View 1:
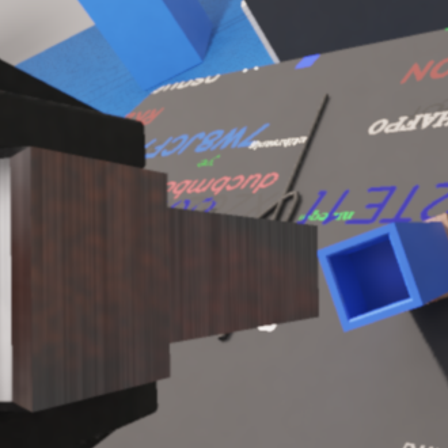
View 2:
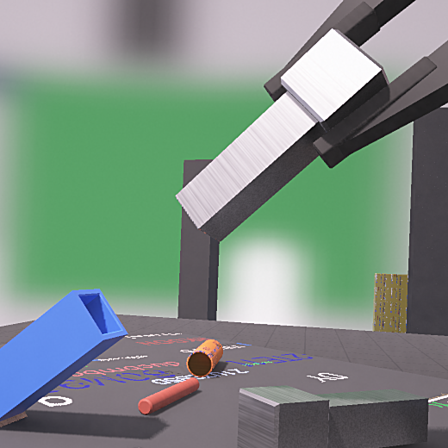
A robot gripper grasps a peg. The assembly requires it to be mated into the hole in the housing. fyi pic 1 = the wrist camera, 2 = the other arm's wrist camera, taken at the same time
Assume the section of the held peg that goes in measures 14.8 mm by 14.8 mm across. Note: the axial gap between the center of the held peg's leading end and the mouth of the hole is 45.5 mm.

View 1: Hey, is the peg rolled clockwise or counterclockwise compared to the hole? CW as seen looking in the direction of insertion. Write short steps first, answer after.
Across its tip, its midline runs from (276, 227) to (278, 317)
Matched to the hole, that would run from (264, 229) to (290, 315)
So it's rolled about 18° clockwise
Answer: clockwise

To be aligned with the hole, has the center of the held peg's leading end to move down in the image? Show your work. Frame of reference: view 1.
Tip at (277, 272), hole at (368, 277)
Gap along the axis ≈ 45.5 mm
Pushed straight in, it lands at (360, 258)
Its miss has a component of 21.0 px up in the image
Scale that way ≈ 4.49 px/mm
Offset = 21.0 / 4.49 = 4.7 mm
Answer: yes
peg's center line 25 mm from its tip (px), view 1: (193, 274)
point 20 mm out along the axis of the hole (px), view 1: (339, 285)
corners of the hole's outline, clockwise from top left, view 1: (327, 257), (388, 234), (410, 298), (349, 319)
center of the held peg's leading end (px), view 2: (197, 219)
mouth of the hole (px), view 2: (101, 312)
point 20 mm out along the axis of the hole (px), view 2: (145, 278)
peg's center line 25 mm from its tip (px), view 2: (258, 165)
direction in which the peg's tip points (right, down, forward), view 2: [-0.71, 0.64, 0.29]
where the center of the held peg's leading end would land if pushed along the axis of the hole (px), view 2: (93, 301)

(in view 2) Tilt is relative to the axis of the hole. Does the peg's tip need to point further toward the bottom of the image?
No

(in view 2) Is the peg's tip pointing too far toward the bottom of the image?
Yes

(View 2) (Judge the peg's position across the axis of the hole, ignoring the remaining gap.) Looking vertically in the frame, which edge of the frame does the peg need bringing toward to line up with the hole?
The bottom edge

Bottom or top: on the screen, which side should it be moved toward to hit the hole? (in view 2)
bottom
